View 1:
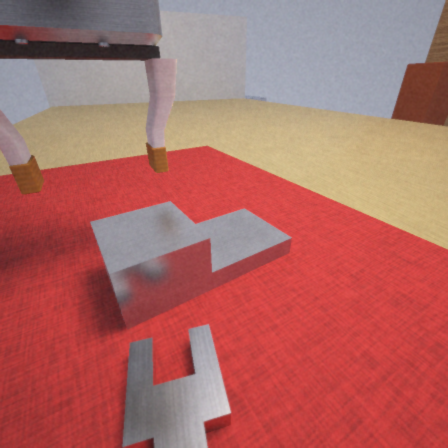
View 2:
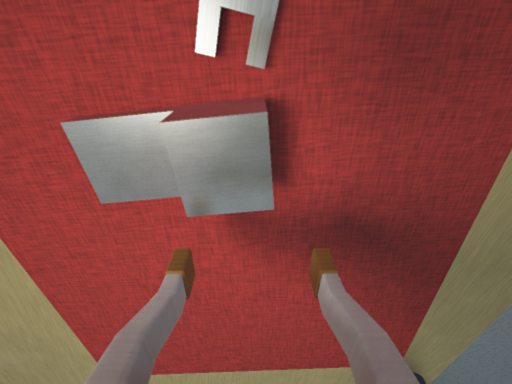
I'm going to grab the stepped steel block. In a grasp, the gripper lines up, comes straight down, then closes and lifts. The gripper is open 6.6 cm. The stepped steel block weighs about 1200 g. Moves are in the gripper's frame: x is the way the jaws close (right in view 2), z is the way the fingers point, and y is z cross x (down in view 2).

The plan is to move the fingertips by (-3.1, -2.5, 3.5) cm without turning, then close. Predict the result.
A finger hits the stepped steel block on the way in.

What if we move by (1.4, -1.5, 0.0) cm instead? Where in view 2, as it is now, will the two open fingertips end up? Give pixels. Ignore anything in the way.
(216, 242) and (339, 241)

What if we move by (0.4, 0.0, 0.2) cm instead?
(201, 258) and (316, 258)
